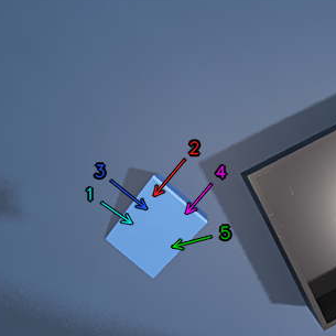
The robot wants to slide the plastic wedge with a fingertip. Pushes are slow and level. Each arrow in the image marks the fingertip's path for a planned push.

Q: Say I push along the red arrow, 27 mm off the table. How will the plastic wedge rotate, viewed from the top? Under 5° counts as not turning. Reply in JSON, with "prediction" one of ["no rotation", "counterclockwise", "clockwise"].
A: {"prediction": "counterclockwise"}
